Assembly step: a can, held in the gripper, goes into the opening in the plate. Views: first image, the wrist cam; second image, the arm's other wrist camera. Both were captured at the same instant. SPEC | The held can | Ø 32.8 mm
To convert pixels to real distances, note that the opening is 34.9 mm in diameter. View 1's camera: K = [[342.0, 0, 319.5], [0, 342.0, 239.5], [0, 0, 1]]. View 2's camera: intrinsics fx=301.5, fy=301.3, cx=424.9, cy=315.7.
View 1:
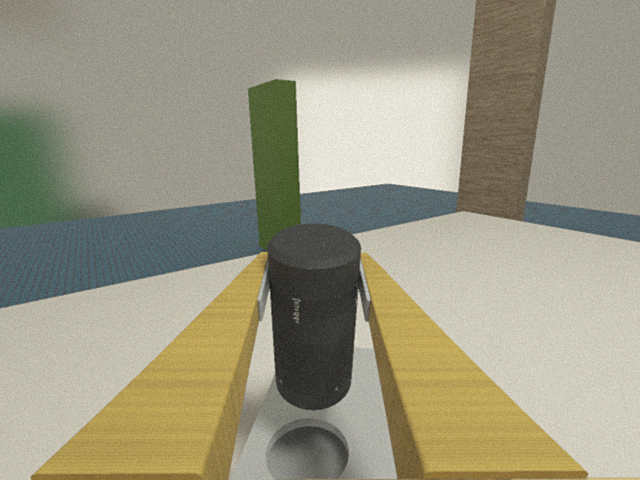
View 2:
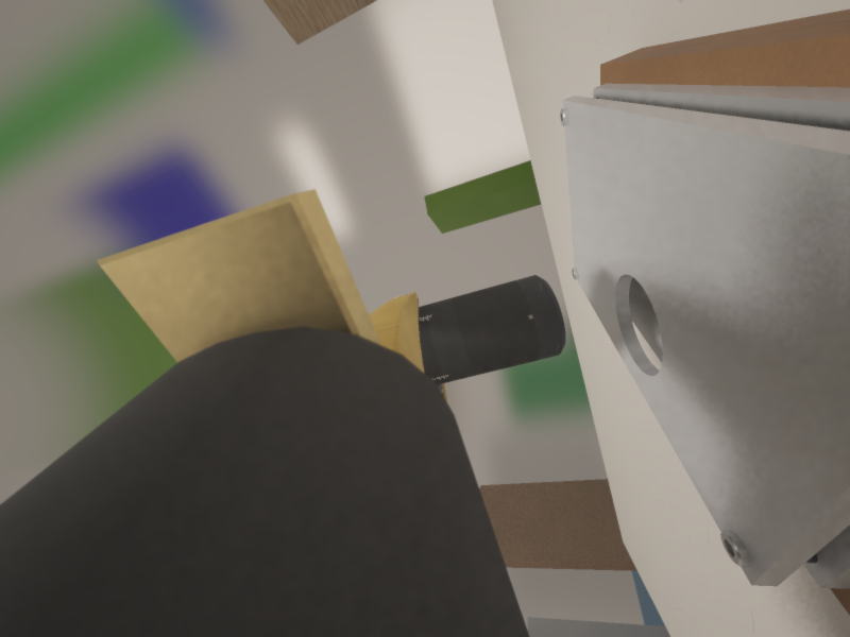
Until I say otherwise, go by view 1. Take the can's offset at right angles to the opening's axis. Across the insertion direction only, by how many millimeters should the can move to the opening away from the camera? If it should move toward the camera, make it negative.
-12.7 mm

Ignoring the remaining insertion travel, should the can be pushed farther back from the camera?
No.

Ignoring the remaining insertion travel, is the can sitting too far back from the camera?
Yes.

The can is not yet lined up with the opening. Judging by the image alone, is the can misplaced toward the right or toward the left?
Toward the right

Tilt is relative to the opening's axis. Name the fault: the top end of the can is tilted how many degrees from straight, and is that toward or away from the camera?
10 degrees toward the camera

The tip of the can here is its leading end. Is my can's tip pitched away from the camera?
Yes.

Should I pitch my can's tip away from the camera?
No.
